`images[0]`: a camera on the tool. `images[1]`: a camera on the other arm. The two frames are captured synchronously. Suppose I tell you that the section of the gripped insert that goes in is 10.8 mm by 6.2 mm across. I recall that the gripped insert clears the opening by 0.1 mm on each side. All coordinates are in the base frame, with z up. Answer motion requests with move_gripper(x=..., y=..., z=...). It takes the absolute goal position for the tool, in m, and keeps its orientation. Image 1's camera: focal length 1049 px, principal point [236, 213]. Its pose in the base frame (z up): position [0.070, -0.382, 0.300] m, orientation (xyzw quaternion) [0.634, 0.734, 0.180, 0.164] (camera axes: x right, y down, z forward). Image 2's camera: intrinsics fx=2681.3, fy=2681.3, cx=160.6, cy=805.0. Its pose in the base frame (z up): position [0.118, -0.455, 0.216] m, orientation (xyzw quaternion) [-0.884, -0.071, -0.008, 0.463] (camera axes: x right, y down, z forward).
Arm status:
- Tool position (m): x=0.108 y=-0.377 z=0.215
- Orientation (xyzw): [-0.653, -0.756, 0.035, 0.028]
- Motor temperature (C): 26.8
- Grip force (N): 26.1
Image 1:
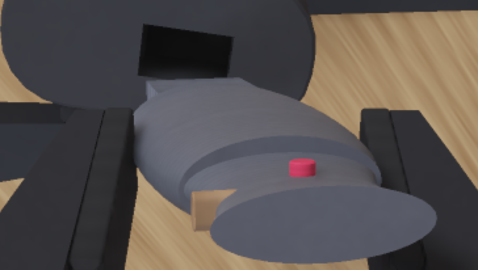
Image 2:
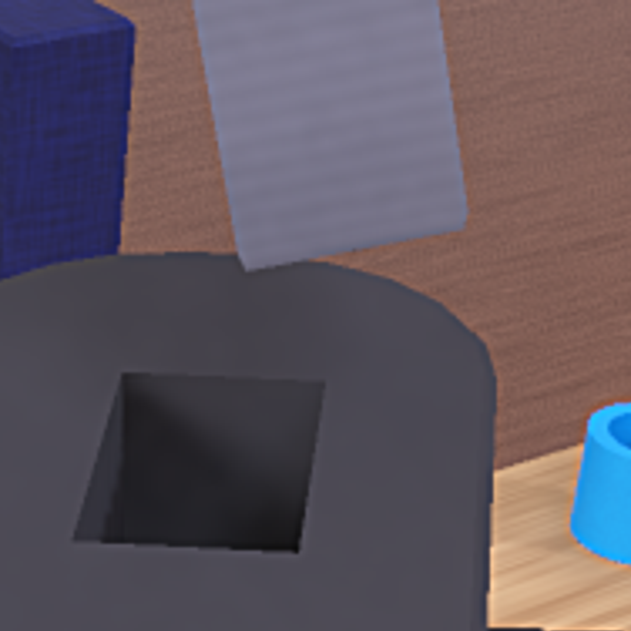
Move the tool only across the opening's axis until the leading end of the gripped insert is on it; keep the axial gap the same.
move_gripper(x=0.104, y=-0.379, z=0.215)
